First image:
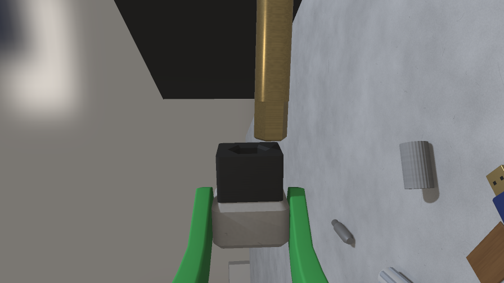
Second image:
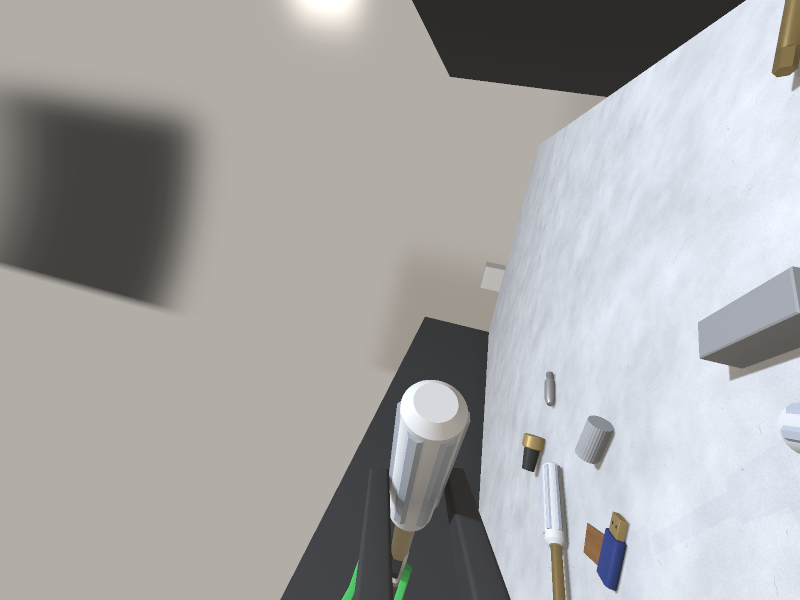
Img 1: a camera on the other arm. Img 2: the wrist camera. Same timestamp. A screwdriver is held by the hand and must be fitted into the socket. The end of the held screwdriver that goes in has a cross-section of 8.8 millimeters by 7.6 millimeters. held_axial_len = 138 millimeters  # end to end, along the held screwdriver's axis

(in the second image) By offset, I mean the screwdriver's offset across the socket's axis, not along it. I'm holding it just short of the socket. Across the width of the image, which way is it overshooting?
To the right.
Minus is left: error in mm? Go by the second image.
5.7 mm
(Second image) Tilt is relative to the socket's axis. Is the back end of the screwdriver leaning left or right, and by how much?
Right, 2°
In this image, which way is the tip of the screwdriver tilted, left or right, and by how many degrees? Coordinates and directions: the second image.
Left, 2 degrees
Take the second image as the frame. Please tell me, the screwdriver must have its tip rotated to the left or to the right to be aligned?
To the right.
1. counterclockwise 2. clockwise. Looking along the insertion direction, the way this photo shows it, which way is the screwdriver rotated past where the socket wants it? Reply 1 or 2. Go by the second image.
1
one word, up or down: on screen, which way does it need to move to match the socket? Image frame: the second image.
up
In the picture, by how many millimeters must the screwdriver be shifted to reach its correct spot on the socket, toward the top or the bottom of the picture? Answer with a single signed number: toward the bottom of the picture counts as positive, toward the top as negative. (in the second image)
-0.9 mm
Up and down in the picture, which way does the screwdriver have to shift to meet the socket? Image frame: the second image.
Up
